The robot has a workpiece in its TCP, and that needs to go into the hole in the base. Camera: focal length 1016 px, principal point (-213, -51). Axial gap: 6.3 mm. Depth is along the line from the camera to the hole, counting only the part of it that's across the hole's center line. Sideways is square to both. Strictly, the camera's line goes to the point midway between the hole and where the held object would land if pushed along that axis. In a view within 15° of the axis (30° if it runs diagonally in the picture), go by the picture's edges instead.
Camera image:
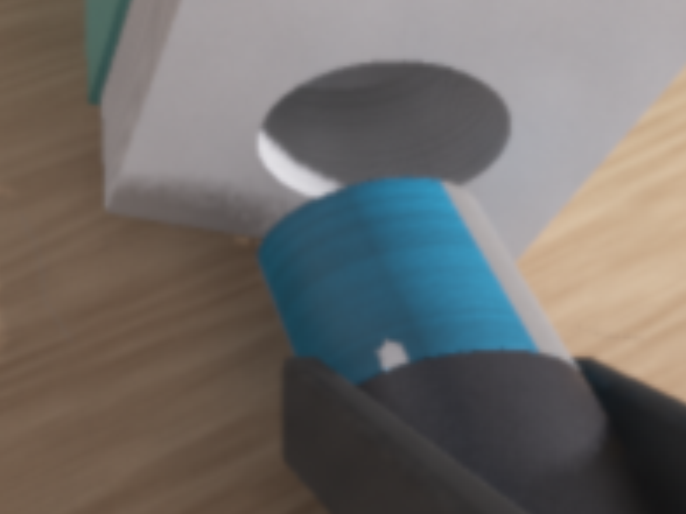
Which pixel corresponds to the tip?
(365, 237)
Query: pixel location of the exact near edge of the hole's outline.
(360, 63)
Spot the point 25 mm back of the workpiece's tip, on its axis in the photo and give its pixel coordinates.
(465, 444)
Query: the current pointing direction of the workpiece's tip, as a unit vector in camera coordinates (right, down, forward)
[0.00, -0.66, 0.75]
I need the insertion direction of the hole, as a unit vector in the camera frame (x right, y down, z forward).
[0.20, -0.65, 0.74]
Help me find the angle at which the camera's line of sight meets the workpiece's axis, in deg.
62 degrees
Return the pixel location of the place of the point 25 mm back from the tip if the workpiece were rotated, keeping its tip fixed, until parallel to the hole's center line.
(417, 439)
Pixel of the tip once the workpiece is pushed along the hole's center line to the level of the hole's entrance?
(354, 195)
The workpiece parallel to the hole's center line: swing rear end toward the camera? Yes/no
yes
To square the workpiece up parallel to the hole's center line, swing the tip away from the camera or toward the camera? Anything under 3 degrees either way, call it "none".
away
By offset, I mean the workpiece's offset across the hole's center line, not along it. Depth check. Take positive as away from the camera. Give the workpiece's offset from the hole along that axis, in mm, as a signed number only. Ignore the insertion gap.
+11
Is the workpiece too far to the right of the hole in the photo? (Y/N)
N
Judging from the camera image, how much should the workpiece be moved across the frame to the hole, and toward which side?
5 mm toward the right
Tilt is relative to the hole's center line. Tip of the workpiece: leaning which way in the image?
Left
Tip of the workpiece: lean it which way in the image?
Right
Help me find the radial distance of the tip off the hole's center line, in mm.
12 mm
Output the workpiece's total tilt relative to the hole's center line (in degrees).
11 degrees
